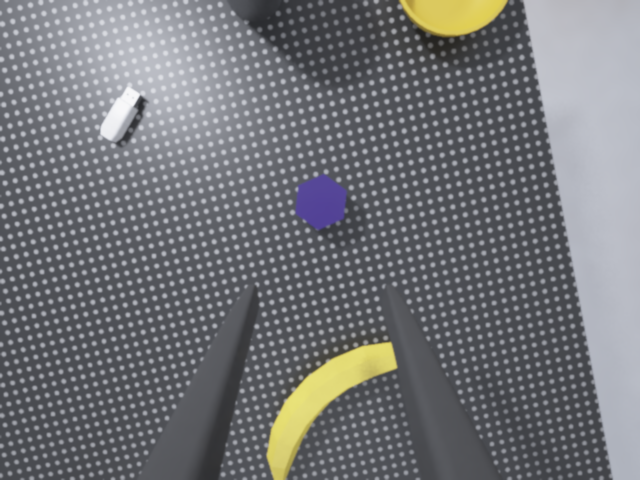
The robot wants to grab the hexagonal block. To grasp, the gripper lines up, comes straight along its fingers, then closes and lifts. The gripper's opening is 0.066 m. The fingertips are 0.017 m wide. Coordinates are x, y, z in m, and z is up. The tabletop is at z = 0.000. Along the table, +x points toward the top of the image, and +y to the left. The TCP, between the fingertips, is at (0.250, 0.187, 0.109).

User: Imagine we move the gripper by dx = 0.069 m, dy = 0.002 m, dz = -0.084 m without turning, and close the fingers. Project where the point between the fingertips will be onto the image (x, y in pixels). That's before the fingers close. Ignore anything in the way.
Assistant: (317, 183)

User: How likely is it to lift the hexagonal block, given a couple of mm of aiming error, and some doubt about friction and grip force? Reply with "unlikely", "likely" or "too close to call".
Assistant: likely

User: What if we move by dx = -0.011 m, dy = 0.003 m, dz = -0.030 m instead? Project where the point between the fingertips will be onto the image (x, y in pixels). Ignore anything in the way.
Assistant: (315, 300)
